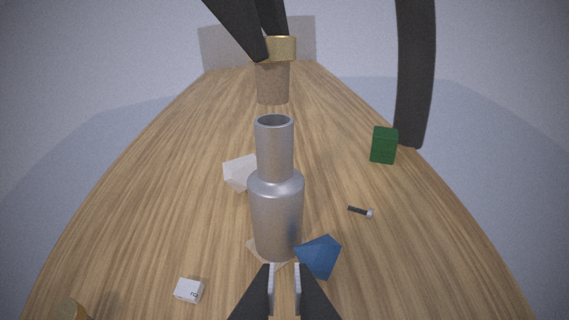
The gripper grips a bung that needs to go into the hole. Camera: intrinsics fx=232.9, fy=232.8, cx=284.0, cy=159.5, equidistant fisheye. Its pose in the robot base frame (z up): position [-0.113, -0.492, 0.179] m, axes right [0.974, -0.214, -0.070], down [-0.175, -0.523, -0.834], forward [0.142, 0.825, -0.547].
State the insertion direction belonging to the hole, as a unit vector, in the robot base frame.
[-0.07, -0.04, -1.00]

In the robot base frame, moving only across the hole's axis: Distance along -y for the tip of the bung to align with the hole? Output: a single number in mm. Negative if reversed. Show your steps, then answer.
Move right ≈ 0.0 mm, along [0.98, -0.16, -0.06]
Move farther from the camera ≈ 0.0 mm, along [0.16, 0.99, -0.05]
y: 0.0 × -0.16 + 0.0 × 0.99 = 0.0 mm
Final answer: 0.0

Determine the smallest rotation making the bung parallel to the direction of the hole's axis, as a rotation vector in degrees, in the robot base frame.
[0, 0, 0]

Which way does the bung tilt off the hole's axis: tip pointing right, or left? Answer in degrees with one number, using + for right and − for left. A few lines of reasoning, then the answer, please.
Tip at [273, 101]
30 mm back along its center line: [272, 52]
If it were straight, that would be at [272, 52]
The difference has a component of 0.0 px right
At about 1.73 px/mm, that's 0.0 / 1.73 = 0.0 mm
Its back end leans asin(0.0 / 30) = 0° that way
Final answer: 0

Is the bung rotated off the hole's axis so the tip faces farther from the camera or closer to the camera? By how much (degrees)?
0°
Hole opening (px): [273, 119]
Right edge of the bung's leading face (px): [288, 100]
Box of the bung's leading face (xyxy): [257, 97, 288, 105]
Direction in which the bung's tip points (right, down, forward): [0.01, 0.86, 0.50]
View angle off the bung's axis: 74°
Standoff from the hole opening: 12.2 mm
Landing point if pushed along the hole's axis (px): [273, 119]
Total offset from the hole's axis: 0.0 mm
